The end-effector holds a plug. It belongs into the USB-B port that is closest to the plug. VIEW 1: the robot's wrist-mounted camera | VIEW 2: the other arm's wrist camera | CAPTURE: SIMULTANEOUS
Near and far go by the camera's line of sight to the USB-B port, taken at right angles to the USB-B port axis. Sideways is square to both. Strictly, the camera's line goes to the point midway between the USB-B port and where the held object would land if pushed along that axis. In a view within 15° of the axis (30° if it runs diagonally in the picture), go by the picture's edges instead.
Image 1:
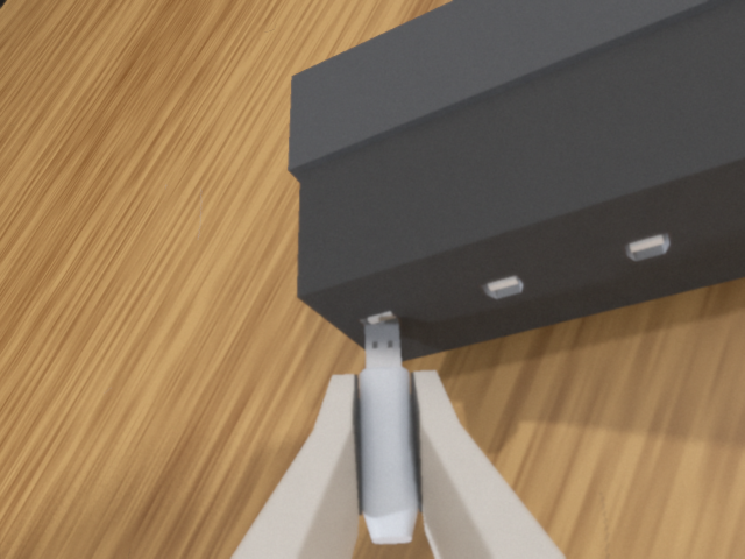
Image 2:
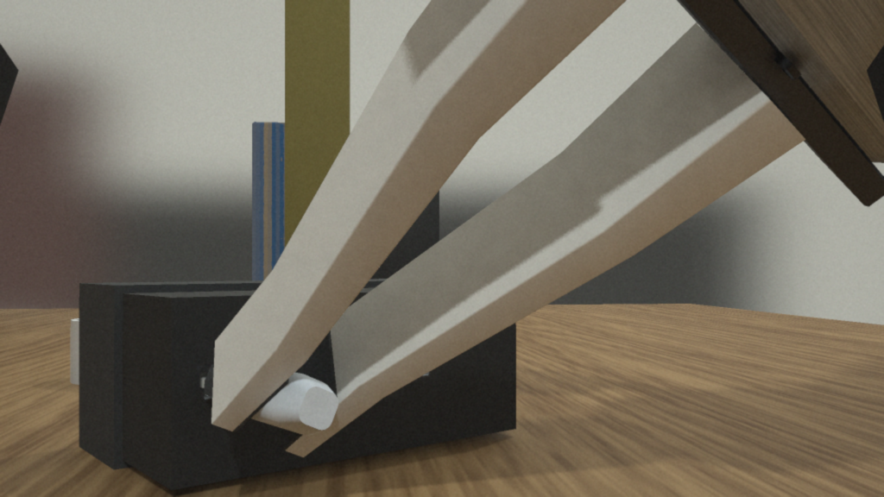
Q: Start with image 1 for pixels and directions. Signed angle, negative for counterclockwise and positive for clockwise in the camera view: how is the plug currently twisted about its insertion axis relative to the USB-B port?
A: 25°
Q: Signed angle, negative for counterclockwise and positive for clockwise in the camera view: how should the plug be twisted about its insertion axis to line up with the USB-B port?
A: -25°
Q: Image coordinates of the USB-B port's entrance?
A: (381,322)
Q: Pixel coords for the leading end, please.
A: (382,330)
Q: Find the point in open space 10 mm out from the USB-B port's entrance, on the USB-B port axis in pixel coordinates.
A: (383,359)
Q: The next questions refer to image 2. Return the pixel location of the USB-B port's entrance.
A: (216,382)
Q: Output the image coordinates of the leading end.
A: (219,383)
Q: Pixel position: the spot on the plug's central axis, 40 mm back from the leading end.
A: (299,403)
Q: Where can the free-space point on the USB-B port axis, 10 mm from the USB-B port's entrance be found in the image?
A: (233,387)
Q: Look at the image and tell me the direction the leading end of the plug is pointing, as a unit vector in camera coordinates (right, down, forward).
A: [-0.62, 0.02, 0.78]
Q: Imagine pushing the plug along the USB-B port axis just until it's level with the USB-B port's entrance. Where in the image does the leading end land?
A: (216,382)
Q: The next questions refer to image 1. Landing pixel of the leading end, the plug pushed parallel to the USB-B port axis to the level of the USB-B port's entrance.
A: (381,322)
